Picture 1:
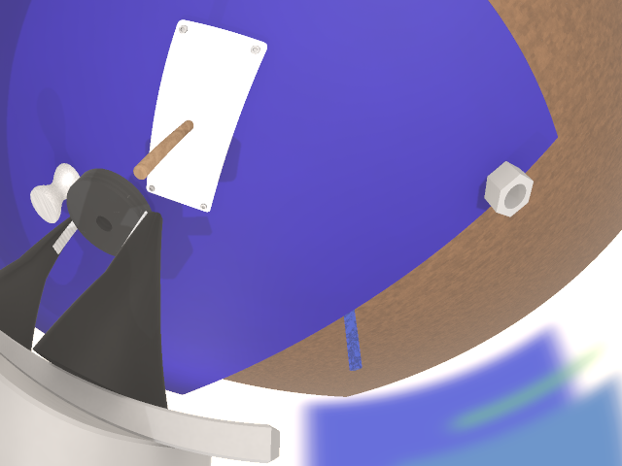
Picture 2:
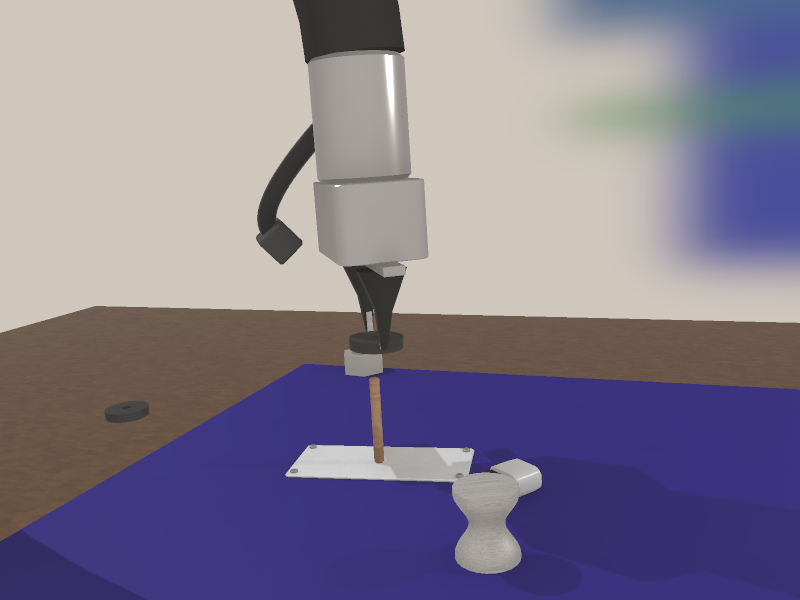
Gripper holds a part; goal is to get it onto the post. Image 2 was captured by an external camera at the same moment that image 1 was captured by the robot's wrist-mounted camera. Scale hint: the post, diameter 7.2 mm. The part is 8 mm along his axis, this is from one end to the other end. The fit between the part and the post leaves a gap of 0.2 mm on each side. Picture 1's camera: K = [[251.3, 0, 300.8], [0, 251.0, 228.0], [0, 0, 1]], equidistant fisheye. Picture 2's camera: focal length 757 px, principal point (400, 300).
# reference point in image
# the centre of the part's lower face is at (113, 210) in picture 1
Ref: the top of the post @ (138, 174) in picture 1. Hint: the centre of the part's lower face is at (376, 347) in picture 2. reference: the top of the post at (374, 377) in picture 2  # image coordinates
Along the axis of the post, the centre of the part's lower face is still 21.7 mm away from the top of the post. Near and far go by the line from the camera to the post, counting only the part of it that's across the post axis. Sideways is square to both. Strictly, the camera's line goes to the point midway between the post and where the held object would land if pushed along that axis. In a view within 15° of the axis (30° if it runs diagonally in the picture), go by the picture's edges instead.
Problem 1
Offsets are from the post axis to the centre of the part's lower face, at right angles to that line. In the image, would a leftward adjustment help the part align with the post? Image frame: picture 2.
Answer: Yes
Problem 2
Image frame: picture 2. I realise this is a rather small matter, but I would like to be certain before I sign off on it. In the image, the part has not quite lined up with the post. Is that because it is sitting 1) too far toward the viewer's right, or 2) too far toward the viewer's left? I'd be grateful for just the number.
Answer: 1
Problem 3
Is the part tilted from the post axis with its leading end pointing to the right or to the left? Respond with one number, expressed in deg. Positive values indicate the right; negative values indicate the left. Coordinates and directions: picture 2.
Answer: -2
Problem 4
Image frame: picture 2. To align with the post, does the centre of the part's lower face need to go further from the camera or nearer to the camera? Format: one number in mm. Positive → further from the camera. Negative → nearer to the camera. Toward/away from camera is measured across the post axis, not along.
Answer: 0
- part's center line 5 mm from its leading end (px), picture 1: (107, 219)
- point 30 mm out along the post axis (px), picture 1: (101, 218)
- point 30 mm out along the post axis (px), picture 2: (371, 336)
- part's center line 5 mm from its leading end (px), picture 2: (376, 340)
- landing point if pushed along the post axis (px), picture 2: (378, 377)
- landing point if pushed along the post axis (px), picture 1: (139, 179)
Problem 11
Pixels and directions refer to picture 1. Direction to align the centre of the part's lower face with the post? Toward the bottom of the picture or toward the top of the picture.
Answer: up
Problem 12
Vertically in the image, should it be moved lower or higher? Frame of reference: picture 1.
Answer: Higher
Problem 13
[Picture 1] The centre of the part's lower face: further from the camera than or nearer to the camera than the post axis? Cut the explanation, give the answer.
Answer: further
